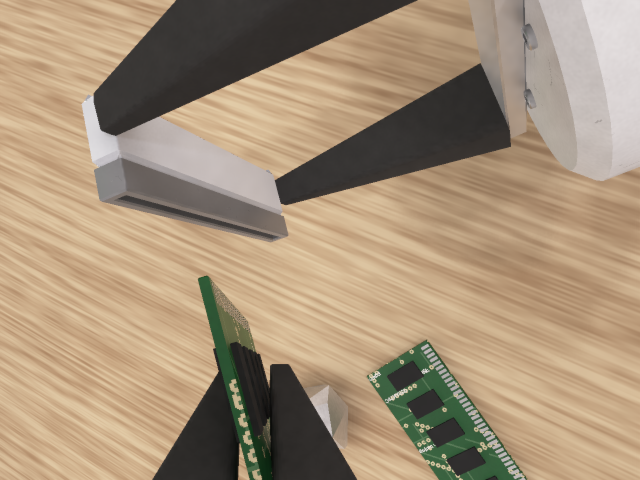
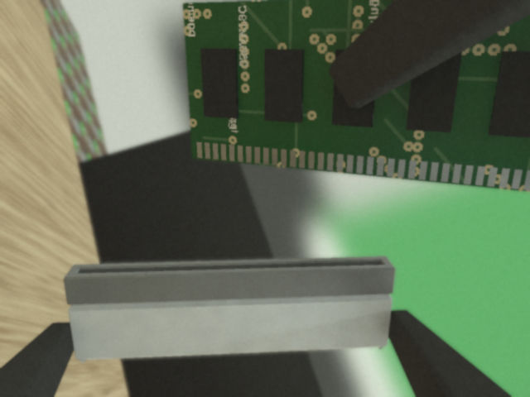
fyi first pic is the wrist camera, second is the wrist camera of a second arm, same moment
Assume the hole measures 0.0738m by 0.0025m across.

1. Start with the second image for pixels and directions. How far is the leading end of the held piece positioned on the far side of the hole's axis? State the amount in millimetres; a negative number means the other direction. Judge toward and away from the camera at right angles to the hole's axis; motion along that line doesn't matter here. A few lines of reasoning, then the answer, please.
The second image: leading end at [352, 173], hole at [233, 265]
The first image: leading end at [230, 305], hole at [217, 223]
Let g be the gap along the axis, d the offset away from the second image's camera, and s the offset to the right in the second image
s ≈ 25.7 mm
In the second image it looks 18.0 mm out along the axis: 0.89 g + 0.44 d - 0.06 s = 18.0
In the first image it looks -1.2 mm across the axis (right is positive): -0.93 d - 0.36 s = -1.2
Solving: g = 26.2 mm, d = -8.7 mm
=> -8.7

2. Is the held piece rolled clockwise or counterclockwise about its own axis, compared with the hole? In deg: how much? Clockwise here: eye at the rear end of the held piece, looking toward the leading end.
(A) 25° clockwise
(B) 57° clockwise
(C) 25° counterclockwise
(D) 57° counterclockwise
A

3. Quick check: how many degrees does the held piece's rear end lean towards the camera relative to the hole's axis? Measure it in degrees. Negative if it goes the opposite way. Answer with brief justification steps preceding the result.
If it were straight, the held piece would be seen about 75° from end-on
It's seen about 73° from end-on
Its rear end leans 75 - 73 = 2° towards the camera, so its leading end points away from the camera
=> 2

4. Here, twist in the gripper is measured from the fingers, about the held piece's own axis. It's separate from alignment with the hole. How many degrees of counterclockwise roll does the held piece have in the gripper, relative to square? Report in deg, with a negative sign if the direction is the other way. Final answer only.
4
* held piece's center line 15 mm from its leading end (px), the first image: [249, 376]
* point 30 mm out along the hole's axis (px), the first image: [242, 333]
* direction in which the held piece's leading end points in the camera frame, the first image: [-0.29, -0.94, 0.20]
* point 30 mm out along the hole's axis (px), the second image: [231, 144]
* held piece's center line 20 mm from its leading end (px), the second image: [358, 71]
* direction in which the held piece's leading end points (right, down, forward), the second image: [0.00, 0.94, 0.35]
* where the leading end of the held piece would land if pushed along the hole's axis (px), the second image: [344, 287]
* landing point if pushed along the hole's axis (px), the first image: [203, 190]
